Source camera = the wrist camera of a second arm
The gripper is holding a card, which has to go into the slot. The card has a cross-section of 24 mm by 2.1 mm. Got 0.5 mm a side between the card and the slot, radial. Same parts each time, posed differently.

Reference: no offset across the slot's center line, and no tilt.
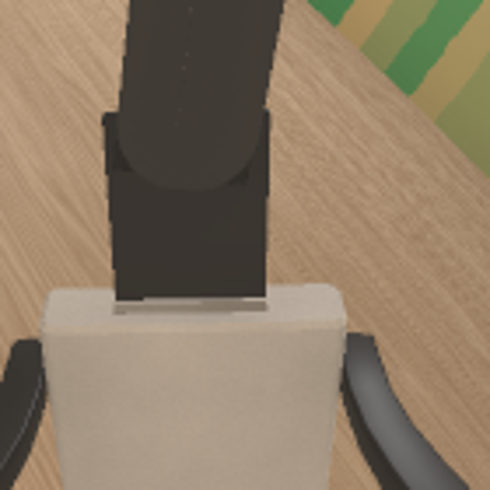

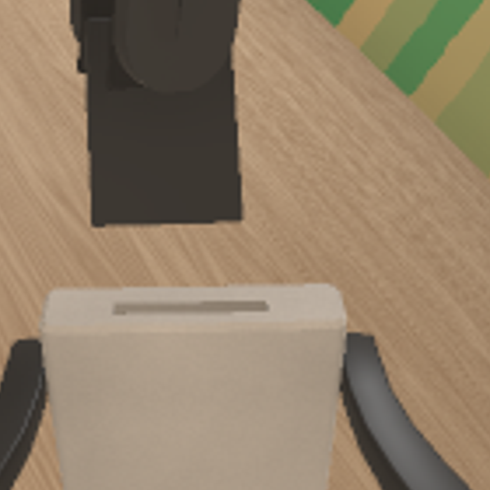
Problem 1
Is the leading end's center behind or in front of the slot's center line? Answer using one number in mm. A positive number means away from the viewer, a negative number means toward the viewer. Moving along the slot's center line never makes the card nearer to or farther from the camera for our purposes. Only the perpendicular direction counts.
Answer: 0.2
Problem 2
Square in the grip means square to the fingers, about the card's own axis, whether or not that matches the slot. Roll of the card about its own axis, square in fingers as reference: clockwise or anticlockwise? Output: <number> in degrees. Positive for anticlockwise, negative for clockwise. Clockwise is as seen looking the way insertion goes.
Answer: -16.8
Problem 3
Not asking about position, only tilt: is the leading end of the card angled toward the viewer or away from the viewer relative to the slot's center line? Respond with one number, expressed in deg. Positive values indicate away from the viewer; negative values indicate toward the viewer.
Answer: -33.8
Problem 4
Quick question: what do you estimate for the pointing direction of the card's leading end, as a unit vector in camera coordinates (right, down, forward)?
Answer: [0.05, 1.00, -0.07]

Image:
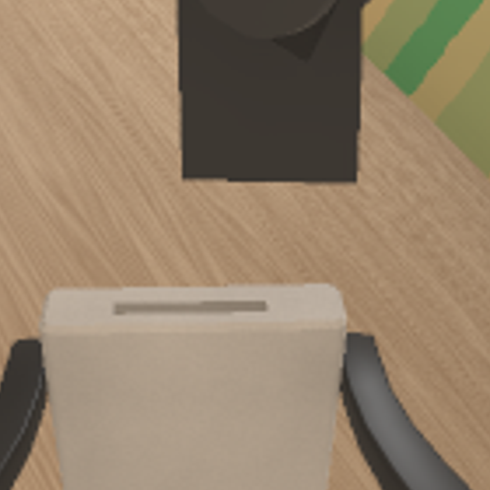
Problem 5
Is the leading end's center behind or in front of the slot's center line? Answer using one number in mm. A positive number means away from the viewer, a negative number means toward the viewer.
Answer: -8.3
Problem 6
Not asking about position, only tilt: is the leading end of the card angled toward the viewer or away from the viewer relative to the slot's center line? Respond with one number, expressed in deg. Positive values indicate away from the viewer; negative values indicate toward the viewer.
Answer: -7.4
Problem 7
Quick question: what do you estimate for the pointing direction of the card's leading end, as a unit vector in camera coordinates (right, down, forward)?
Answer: [0.04, 0.92, 0.38]

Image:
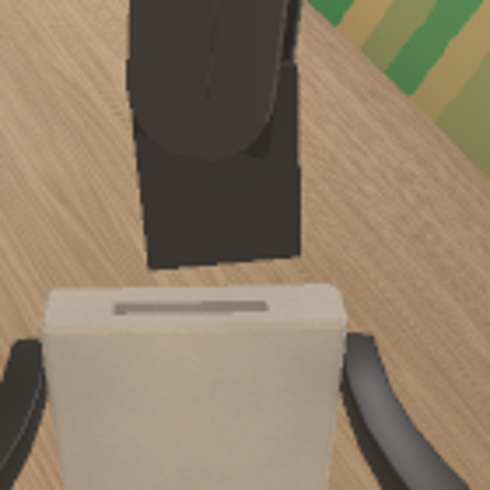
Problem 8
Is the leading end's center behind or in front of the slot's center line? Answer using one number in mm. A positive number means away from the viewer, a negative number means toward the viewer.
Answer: 0.4
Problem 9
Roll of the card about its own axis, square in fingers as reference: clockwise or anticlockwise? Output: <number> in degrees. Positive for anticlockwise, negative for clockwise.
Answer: 20.3
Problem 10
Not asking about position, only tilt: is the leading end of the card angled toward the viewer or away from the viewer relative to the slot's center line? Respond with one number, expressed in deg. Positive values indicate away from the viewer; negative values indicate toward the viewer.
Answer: -0.1
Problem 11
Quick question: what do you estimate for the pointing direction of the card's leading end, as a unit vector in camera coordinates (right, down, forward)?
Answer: [0.09, 0.86, 0.50]

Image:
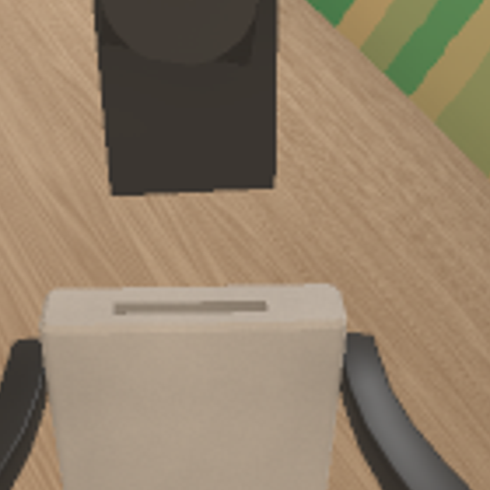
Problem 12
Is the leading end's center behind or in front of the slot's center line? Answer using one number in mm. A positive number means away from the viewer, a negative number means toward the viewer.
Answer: -2.4
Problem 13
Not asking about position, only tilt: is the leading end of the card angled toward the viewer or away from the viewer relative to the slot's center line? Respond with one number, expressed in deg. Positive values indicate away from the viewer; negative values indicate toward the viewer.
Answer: 3.2
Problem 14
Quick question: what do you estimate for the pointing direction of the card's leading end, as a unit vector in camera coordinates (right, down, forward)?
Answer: [0.06, 0.84, 0.55]
